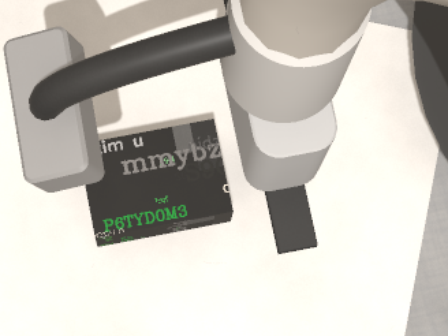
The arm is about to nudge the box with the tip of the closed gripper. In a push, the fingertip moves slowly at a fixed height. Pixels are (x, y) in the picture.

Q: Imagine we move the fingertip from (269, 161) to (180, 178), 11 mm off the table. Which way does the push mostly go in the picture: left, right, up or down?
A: left

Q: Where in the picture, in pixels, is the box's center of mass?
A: (155, 183)

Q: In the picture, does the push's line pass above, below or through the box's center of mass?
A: Through it

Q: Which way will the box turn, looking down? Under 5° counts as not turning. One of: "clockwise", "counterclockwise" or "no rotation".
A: no rotation
